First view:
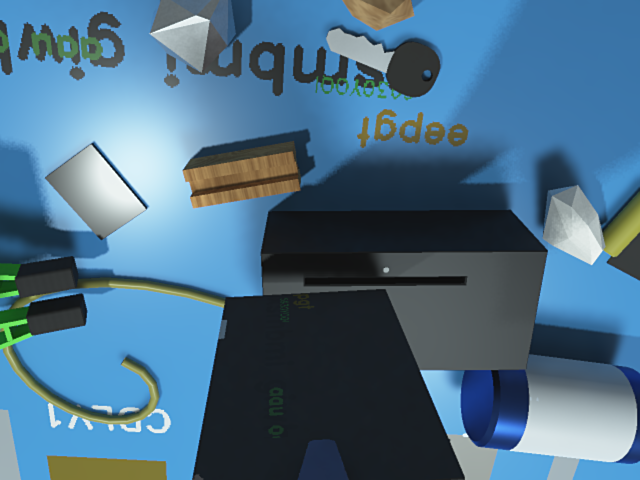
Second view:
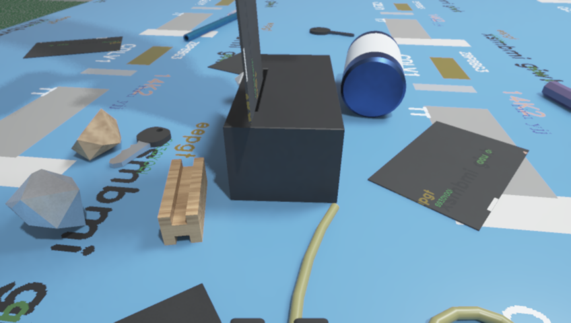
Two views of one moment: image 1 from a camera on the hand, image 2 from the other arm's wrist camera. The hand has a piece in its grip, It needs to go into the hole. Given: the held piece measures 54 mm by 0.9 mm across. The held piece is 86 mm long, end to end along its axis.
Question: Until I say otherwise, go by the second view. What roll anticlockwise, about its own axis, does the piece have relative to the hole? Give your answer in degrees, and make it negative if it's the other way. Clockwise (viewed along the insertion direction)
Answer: 1

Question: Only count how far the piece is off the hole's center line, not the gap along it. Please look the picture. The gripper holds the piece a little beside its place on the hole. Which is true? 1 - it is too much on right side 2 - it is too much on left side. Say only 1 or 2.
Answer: 2

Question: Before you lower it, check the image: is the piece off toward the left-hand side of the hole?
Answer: Yes

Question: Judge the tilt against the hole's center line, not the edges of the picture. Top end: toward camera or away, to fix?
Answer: toward

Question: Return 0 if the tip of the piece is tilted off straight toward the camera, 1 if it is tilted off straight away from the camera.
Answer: 0

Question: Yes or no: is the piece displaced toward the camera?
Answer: Yes

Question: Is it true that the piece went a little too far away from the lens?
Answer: No

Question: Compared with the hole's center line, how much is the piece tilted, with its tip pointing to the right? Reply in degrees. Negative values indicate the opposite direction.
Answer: 3

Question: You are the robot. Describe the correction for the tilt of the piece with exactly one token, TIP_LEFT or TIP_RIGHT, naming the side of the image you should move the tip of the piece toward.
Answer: TIP_LEFT

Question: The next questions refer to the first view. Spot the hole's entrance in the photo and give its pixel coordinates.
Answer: (385, 281)

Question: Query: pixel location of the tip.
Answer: (306, 293)

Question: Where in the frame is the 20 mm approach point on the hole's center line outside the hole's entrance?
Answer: (393, 311)

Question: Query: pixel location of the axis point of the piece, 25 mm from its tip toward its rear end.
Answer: (310, 331)

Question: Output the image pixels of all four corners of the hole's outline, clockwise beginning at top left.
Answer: (305, 278), (465, 277), (464, 283), (305, 285)

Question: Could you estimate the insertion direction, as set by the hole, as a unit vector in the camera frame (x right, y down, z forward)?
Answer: [-0.01, -0.41, 0.91]

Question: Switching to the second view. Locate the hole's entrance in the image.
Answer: (260, 86)

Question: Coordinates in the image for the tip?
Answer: (257, 98)

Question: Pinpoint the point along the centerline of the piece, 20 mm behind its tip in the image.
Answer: (252, 51)

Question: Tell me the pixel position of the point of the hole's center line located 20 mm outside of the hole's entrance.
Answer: (259, 47)

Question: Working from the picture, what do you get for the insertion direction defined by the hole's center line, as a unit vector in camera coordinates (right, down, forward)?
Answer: [0.00, 0.83, 0.55]

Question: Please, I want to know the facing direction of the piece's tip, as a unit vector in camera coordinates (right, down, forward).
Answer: [0.05, 0.86, 0.50]

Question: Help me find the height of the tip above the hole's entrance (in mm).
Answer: 6

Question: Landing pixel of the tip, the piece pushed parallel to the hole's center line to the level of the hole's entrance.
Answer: (257, 110)

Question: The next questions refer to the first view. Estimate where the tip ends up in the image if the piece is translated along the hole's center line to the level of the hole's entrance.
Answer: (306, 285)
